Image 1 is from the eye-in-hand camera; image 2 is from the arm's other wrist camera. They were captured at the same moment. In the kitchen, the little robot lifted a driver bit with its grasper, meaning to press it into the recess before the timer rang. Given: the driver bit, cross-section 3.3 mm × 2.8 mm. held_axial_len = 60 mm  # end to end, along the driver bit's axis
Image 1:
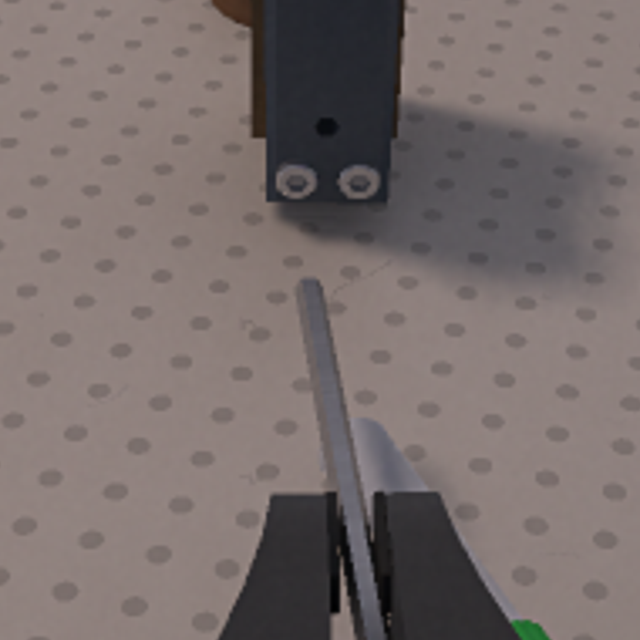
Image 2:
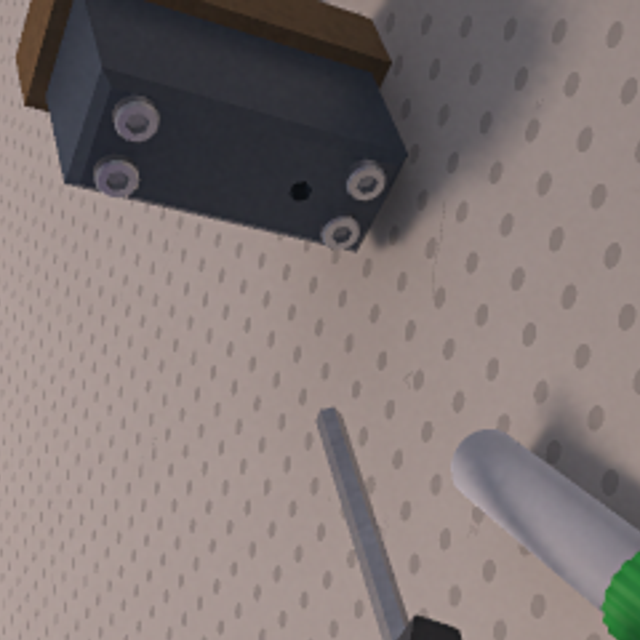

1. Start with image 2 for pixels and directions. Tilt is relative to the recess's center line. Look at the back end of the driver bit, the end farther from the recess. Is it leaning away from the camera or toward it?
Toward it
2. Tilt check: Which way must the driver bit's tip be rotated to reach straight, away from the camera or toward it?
The tip must be rotated 7° toward the camera.
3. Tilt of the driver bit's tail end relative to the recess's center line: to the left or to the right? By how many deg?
1° left
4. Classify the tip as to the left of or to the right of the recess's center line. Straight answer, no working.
left
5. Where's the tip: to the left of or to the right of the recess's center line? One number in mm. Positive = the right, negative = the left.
-6.3
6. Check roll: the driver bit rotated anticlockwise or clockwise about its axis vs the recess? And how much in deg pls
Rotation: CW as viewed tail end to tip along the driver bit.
Can't tell exactly from this view: probably between 9° clockwise and 24° anticlockwise. A closer look or another angle would help.
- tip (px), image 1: [308, 287]
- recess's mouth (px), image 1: [326, 127]
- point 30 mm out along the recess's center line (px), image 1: [330, 260]
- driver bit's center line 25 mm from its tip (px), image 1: [332, 418]
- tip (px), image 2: [328, 416]
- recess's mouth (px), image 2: [300, 191]
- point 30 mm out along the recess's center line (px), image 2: [353, 336]
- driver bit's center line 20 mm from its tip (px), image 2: [363, 528]
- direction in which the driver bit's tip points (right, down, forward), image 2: [-0.23, -0.73, 0.65]
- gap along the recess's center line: 42.6 mm
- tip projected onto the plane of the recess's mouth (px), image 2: [255, 199]
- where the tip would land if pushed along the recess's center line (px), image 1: [306, 90]
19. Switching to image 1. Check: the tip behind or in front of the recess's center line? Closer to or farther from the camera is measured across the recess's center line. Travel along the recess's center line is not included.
in front
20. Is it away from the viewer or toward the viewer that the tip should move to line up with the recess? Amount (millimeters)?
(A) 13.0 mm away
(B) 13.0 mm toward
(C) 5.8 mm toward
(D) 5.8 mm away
D
